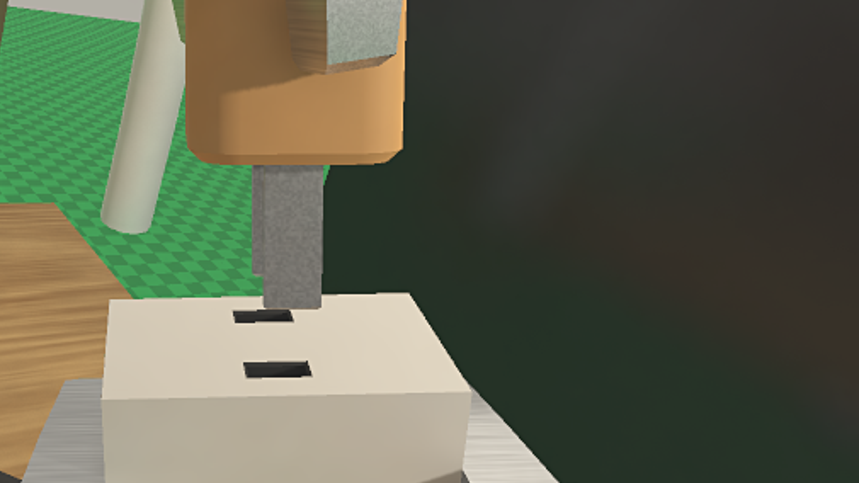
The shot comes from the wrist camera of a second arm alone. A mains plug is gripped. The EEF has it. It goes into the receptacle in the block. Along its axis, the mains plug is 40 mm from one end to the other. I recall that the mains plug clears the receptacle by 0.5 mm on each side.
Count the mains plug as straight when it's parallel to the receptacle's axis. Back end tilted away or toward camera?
away

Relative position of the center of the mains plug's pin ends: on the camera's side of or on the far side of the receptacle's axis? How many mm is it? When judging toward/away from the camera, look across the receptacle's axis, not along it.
7 mm to the camera's side

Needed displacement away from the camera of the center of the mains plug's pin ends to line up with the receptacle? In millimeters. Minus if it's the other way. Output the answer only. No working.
7

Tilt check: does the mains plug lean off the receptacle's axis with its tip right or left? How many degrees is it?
1.3 deg right

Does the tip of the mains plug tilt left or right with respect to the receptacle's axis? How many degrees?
1.3 deg right

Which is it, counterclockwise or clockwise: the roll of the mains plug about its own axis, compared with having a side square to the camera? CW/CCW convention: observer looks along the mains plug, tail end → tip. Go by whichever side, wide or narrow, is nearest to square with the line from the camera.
counterclockwise

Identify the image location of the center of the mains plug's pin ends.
(283, 290)

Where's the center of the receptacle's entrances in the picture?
(269, 341)

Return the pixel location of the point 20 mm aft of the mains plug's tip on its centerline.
(285, 124)

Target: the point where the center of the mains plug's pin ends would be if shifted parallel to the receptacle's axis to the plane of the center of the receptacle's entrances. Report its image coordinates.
(280, 371)

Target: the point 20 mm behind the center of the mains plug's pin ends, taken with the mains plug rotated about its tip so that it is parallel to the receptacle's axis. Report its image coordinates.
(289, 130)

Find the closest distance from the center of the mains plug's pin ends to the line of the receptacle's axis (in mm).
7
